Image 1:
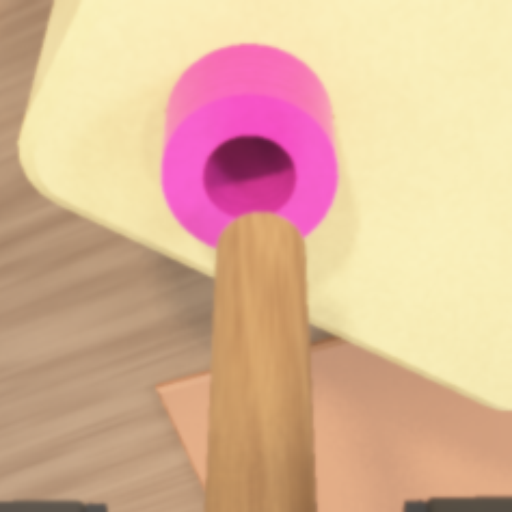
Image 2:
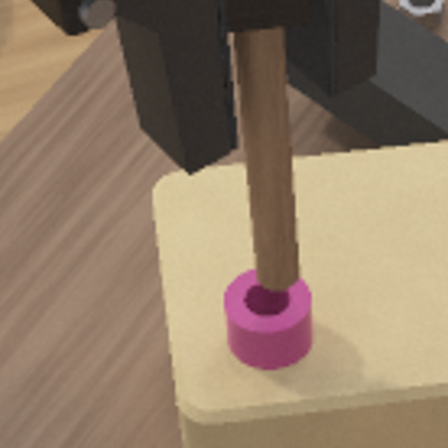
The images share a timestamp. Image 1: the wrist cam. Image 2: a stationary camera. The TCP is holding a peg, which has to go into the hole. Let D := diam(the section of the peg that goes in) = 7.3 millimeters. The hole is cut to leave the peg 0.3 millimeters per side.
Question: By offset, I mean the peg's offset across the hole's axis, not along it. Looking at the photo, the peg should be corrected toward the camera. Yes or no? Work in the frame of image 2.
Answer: No

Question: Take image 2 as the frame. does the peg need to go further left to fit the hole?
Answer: yes

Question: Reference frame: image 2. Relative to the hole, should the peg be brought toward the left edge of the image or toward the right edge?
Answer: It should be brought toward the left edge.
